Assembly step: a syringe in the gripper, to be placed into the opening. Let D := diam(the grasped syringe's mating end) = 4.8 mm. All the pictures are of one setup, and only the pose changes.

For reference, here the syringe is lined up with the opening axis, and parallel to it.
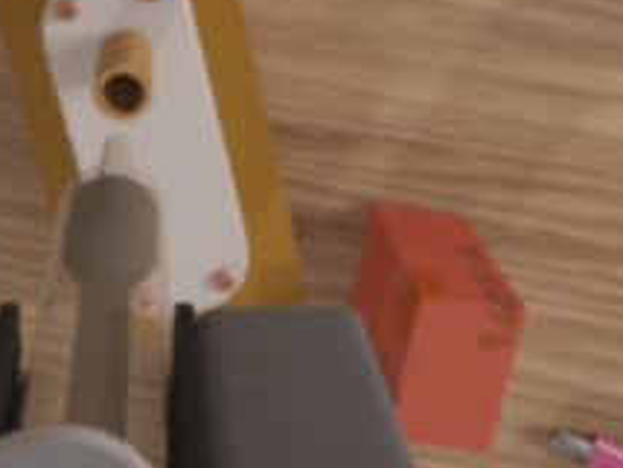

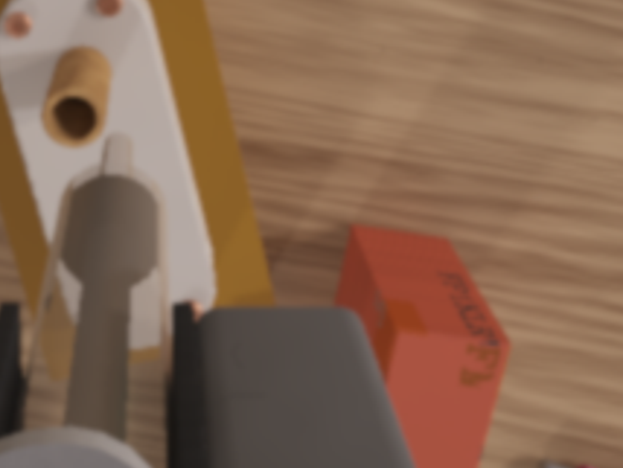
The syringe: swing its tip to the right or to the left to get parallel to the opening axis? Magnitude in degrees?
0 degrees

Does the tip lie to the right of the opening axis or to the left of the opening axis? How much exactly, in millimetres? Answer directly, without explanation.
6.7 mm right

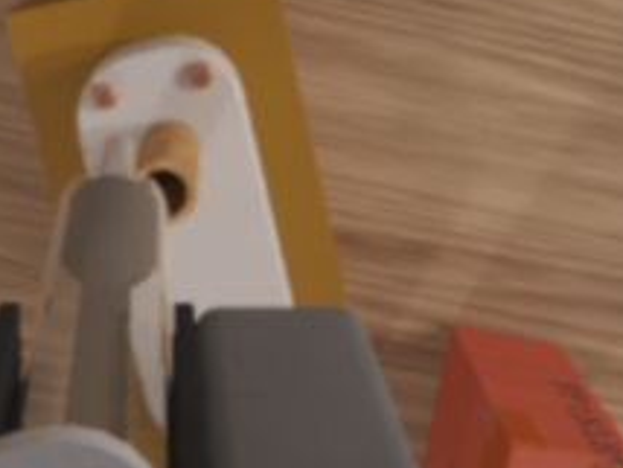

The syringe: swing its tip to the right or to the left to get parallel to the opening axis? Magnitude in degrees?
5 degrees right

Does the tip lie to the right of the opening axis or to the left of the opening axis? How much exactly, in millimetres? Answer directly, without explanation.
7.3 mm left

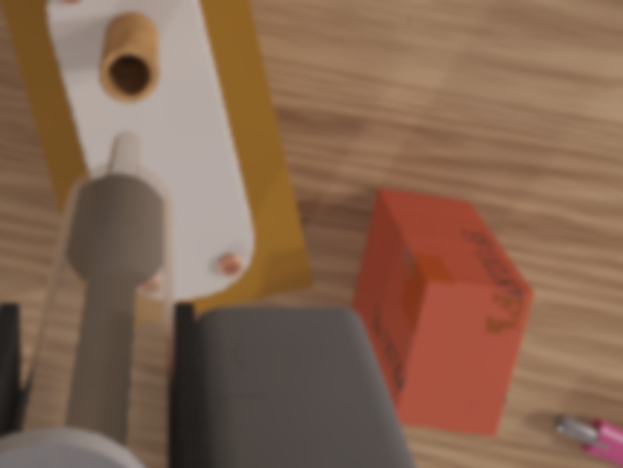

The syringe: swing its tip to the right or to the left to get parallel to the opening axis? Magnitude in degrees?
1 degree left

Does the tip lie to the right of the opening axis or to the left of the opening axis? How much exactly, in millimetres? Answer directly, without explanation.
0.4 mm right

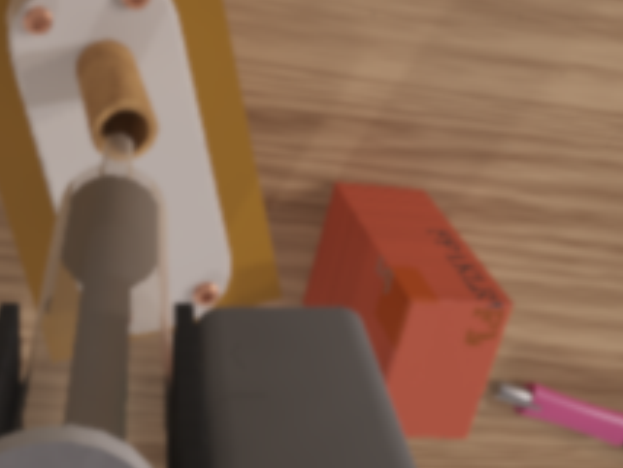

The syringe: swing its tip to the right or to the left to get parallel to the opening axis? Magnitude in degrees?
7 degrees left

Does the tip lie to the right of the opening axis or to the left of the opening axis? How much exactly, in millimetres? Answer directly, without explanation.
1.4 mm left

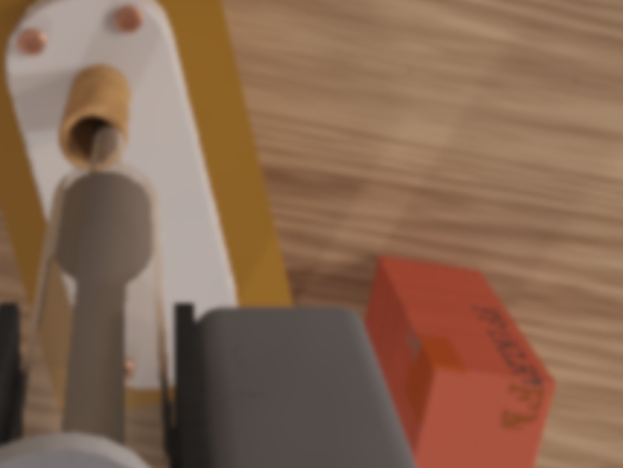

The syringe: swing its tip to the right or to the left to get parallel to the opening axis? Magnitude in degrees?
1 degree right

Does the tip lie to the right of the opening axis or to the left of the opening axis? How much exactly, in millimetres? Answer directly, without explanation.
2.2 mm right

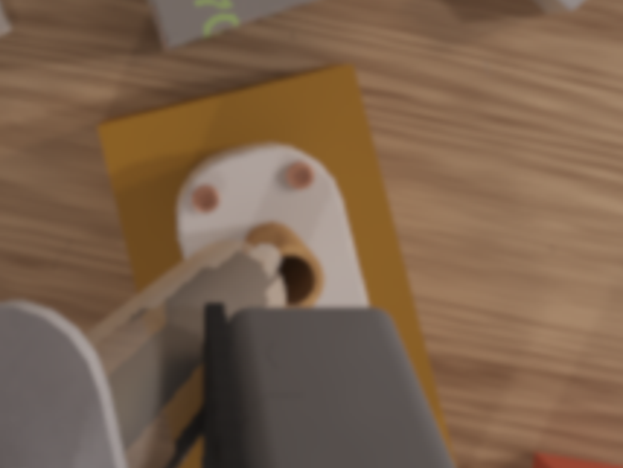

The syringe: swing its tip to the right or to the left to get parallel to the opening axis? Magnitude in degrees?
17 degrees left

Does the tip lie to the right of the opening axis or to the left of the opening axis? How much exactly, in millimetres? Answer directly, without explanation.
3.6 mm left
